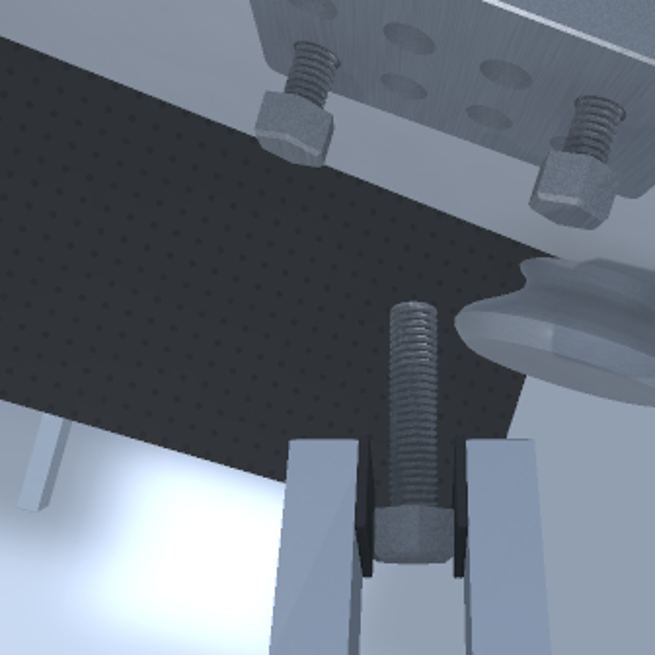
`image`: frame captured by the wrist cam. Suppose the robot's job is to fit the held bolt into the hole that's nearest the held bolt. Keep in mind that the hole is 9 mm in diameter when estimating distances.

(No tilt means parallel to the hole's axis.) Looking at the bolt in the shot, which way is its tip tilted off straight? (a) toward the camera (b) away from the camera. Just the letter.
b
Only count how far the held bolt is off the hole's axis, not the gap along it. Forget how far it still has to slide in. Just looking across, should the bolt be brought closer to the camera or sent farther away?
farther away
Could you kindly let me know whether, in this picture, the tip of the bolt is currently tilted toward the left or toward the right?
The tip is tilted toward the left.
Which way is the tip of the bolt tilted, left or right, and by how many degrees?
Left, 16 degrees
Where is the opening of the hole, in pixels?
[505, 74]
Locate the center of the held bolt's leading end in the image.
[413, 310]
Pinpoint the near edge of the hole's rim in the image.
[510, 62]
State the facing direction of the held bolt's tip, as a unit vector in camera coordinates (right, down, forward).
[0.00, -0.99, 0.15]
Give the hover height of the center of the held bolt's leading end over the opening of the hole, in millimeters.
41.0 mm
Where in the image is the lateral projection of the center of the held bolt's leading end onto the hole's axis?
[430, 317]
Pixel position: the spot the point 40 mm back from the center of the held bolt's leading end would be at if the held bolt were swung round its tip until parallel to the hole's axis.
[342, 540]
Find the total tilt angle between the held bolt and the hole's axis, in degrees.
22°
